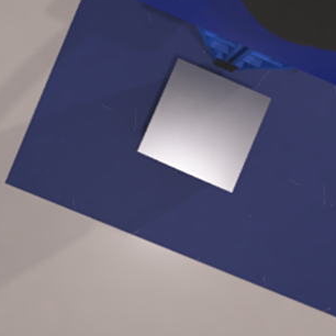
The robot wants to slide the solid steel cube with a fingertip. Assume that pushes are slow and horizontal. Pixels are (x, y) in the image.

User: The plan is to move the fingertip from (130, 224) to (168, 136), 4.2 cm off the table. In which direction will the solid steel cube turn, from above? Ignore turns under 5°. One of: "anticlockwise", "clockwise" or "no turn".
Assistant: clockwise
